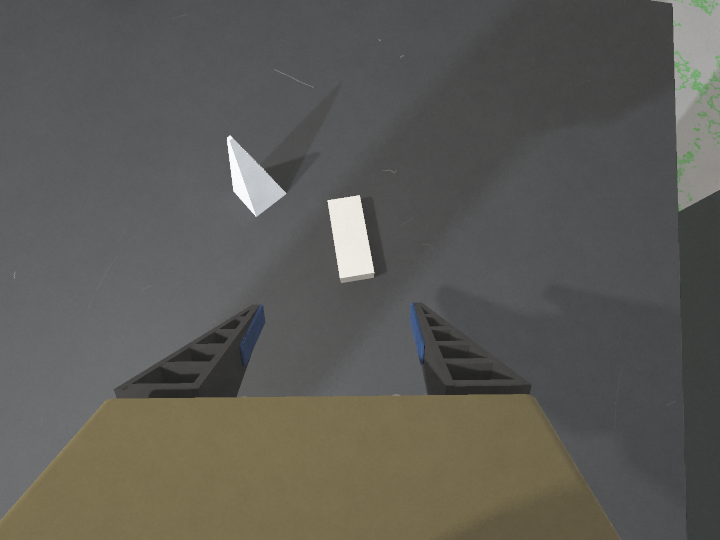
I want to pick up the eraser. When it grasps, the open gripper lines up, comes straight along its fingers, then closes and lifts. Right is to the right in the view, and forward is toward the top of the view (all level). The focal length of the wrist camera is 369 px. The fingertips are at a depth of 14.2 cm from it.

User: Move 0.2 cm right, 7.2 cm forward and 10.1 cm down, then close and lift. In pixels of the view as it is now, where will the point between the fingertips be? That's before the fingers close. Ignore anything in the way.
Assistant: (352, 236)

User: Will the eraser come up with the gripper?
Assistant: No.

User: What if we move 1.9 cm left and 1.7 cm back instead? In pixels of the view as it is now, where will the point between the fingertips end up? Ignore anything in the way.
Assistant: (285, 358)

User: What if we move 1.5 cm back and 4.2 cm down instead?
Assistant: (343, 359)
